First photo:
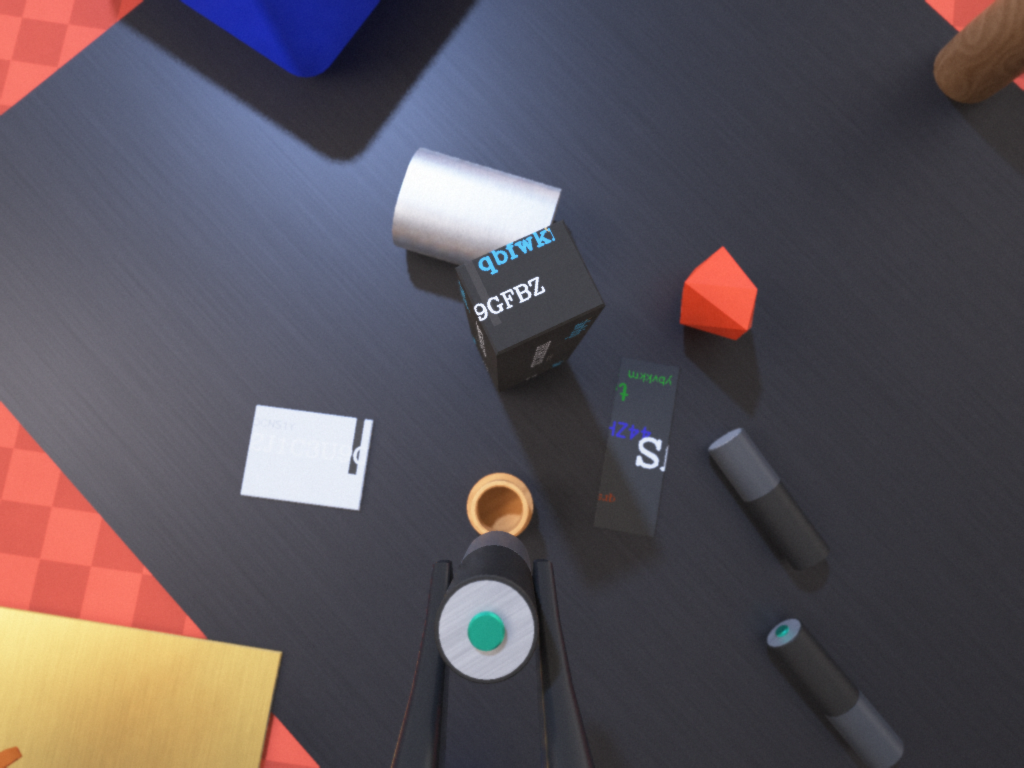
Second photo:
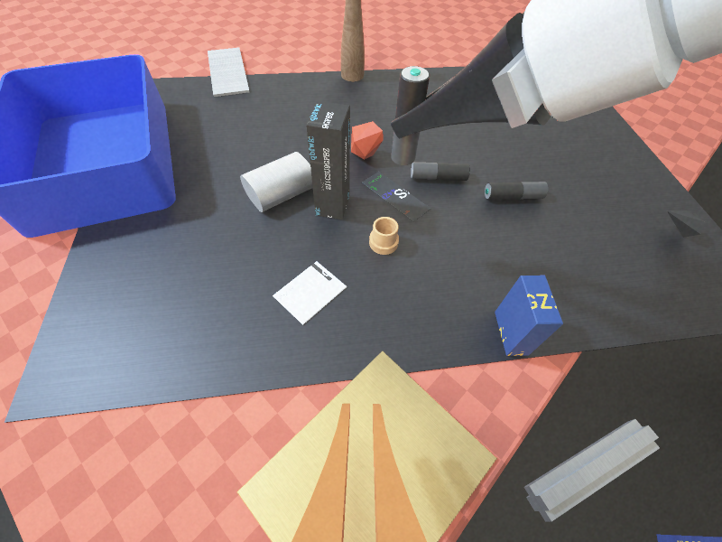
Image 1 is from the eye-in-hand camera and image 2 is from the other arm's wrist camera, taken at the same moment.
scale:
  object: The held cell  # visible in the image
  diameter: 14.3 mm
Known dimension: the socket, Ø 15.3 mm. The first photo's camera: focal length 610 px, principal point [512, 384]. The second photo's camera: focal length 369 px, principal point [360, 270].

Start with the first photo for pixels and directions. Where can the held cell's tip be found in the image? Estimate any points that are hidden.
[496, 564]
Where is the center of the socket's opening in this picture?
[499, 510]
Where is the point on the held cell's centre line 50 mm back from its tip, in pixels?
[486, 629]
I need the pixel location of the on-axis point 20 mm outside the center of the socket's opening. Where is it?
[499, 516]
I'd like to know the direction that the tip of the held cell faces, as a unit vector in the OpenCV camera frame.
[0.00, 0.12, 0.99]
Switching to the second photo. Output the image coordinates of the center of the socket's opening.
[385, 225]
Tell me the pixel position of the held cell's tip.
[403, 157]
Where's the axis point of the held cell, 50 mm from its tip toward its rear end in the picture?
[415, 73]
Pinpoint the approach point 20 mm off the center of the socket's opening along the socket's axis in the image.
[388, 206]
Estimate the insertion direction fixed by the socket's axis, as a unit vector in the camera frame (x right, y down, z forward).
[-0.03, 0.56, 0.83]
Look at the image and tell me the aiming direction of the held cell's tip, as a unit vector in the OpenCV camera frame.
[-0.02, 0.55, 0.84]
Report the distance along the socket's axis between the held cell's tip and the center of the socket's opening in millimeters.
65.2 mm
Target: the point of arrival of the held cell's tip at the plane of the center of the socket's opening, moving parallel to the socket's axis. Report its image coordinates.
[391, 229]
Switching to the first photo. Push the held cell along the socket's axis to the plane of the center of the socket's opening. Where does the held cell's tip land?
[498, 528]
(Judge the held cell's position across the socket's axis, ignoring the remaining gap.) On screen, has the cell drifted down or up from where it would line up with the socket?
Down
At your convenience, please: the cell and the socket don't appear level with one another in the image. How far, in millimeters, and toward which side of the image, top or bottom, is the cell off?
Toward the bottom, 5.7 mm
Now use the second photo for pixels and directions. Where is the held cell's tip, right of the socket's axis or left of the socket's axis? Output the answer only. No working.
Right
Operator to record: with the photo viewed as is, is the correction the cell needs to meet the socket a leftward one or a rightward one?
Leftward
